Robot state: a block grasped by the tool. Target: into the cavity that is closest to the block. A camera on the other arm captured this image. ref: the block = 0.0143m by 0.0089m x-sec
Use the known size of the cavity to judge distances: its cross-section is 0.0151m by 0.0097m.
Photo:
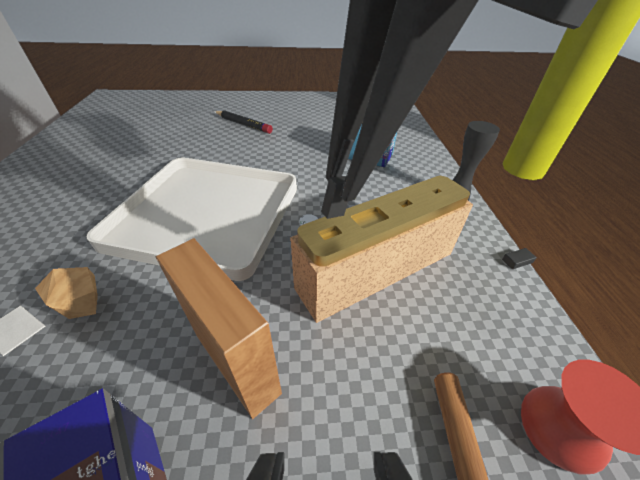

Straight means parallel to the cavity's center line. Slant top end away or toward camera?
toward

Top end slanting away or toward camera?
away

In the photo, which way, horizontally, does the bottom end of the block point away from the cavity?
Left

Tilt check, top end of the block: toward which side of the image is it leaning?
Right
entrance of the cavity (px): (330, 232)
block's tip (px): (332, 213)
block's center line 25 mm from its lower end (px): (341, 181)
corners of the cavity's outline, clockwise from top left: (317, 232), (335, 225), (342, 233), (324, 240)
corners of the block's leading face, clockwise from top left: (321, 212), (337, 209), (343, 215), (327, 218)
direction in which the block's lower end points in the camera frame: [-0.22, 0.76, 0.62]
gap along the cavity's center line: 16.5 mm
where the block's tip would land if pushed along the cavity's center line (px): (331, 232)
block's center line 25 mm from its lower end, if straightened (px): (334, 182)
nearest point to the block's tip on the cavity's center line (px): (331, 214)
